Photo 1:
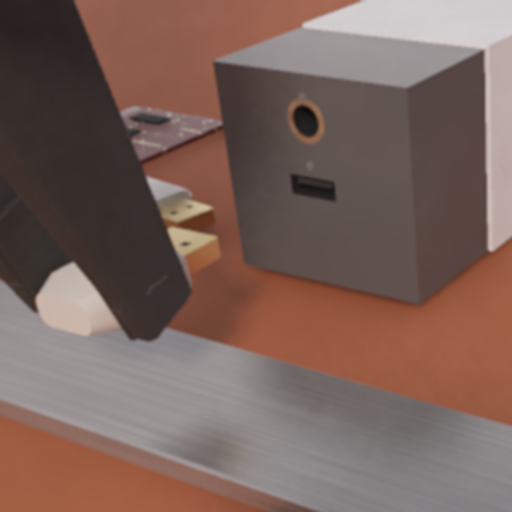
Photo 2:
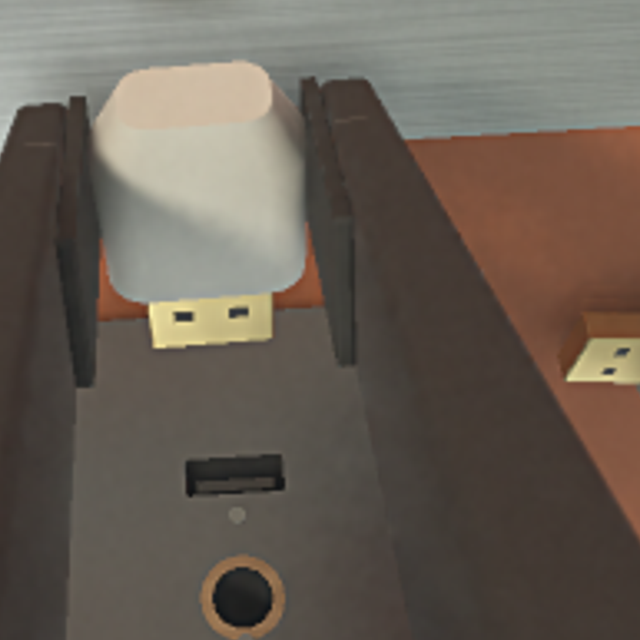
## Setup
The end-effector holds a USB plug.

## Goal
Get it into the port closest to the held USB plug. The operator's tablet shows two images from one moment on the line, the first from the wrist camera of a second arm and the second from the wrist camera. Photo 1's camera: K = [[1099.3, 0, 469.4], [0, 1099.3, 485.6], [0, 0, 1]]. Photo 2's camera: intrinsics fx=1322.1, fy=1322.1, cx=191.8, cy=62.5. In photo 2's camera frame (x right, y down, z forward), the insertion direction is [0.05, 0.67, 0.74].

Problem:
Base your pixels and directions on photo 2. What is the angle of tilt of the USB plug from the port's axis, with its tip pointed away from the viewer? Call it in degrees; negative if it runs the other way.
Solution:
0
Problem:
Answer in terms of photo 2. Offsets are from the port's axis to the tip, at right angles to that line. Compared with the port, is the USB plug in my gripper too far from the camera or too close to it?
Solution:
It's too close to the camera.
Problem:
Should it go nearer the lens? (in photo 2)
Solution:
No
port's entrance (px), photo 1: [313, 187]
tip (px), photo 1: [196, 242]
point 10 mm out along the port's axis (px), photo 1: [286, 202]
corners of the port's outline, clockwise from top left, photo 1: [290, 173], [334, 181], [336, 202], [292, 193]
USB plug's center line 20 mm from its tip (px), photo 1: [125, 280]
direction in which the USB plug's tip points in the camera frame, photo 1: [0.49, -0.52, 0.70]
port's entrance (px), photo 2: [234, 475]
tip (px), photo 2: [211, 324]
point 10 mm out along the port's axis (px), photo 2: [231, 438]
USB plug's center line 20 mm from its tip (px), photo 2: [202, 207]
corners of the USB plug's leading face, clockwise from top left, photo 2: [151, 310], [269, 300], [273, 339], [153, 349]
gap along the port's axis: 0.0407 m
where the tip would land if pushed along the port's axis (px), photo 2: [225, 497]
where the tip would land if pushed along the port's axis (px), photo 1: [316, 176]
